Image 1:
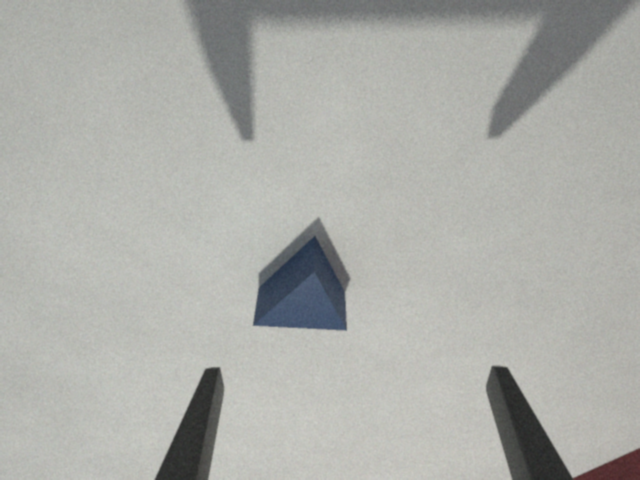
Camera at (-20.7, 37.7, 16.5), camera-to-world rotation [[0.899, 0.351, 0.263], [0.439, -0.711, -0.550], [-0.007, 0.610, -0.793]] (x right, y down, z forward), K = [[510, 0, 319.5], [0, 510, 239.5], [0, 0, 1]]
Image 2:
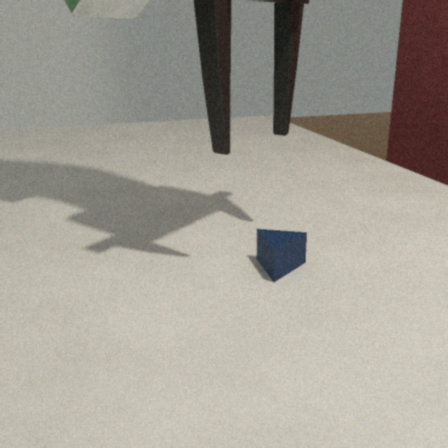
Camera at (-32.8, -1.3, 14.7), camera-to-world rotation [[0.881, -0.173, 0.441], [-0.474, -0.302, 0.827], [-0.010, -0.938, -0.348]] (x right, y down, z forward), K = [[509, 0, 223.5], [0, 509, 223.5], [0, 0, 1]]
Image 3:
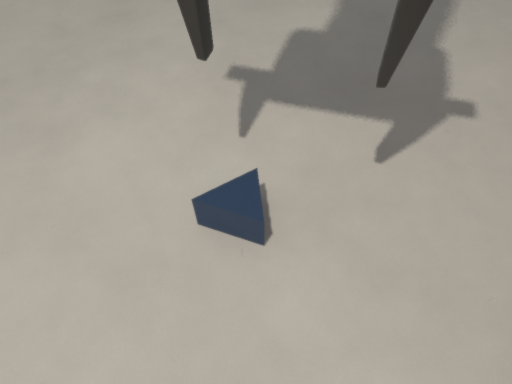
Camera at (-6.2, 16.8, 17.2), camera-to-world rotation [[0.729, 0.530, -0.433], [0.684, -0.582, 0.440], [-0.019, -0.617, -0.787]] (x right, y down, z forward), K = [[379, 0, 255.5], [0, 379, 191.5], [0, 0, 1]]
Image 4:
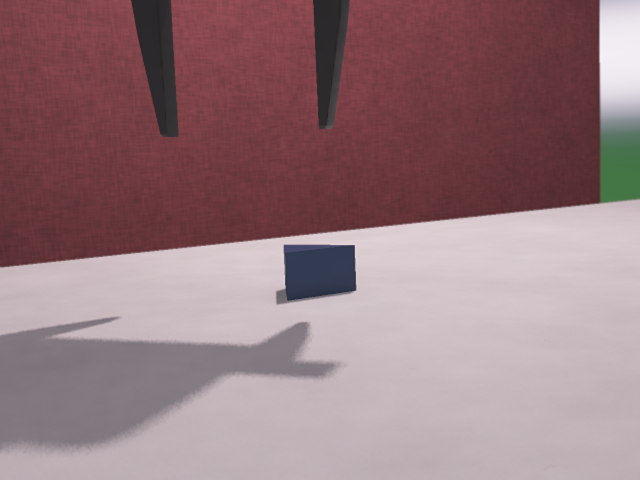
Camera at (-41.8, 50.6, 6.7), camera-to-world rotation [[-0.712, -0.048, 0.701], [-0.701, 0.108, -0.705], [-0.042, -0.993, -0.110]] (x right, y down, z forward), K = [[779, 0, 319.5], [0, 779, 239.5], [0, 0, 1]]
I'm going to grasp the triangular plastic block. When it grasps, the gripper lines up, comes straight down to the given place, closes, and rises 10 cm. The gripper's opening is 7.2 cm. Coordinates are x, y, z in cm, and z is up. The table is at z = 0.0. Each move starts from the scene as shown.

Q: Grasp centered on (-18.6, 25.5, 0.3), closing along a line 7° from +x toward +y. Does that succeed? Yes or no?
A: No

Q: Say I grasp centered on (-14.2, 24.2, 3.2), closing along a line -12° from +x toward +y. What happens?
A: The fingers miss it, and close on air.

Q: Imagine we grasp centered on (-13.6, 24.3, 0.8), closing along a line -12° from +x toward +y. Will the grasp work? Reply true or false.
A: true

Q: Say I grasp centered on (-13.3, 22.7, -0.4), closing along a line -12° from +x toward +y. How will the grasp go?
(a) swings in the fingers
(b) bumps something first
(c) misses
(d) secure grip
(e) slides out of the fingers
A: b

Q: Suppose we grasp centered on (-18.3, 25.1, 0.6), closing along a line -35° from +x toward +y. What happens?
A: A finger hits the triangular plastic block on the way in.
